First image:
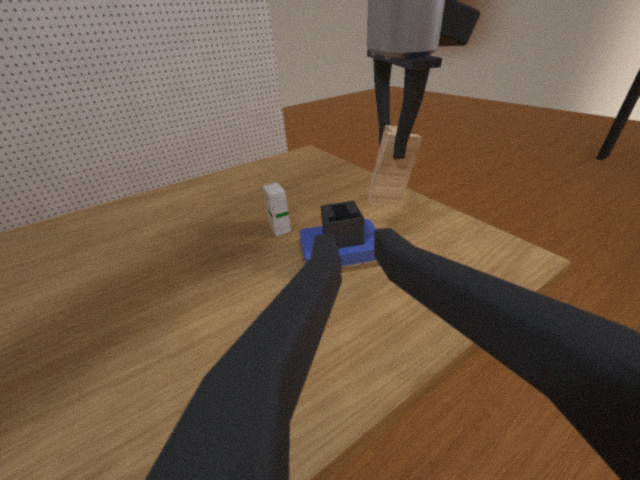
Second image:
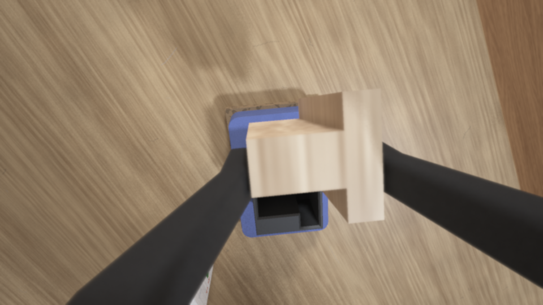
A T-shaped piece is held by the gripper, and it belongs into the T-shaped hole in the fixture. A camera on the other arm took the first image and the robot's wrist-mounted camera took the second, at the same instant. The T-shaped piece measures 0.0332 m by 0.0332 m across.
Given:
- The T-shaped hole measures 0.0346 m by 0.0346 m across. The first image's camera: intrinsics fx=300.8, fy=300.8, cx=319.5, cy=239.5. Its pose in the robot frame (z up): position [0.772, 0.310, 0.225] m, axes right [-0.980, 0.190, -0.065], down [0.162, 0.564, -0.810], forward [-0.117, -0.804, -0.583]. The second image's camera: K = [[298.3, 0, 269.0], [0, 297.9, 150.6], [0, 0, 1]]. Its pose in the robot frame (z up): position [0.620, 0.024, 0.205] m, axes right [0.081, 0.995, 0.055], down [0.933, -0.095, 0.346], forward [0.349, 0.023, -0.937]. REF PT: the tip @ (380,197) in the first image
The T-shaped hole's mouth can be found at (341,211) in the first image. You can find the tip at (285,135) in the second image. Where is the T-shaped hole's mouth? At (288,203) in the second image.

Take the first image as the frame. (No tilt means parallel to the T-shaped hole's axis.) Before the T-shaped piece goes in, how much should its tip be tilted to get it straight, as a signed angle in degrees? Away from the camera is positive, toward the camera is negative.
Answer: +2°
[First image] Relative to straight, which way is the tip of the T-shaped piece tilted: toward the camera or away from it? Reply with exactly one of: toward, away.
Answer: toward
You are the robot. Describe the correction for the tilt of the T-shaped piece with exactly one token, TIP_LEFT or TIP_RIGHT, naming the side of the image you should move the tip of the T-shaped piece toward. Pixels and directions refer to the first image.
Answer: TIP_RIGHT
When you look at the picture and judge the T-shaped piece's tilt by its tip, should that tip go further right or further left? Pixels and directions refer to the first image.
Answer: The tip should go further right.
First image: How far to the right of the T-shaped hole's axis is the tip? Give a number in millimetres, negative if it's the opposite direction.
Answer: 41.2
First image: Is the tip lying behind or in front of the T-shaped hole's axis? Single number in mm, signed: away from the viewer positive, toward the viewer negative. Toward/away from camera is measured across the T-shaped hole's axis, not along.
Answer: 13.0
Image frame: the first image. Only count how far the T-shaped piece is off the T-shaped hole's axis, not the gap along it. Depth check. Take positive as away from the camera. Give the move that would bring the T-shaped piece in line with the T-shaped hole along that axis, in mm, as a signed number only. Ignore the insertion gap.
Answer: -13.0
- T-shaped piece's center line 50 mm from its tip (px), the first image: (392,151)
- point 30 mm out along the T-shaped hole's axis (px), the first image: (340,185)
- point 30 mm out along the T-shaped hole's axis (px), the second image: (295,235)
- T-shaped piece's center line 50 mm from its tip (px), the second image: (302,150)
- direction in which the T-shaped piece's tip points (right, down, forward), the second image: [-0.06, -0.15, 0.99]
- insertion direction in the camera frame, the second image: [-0.05, -0.35, 0.94]
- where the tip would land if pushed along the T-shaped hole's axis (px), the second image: (283,129)
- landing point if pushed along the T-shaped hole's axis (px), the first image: (379,205)
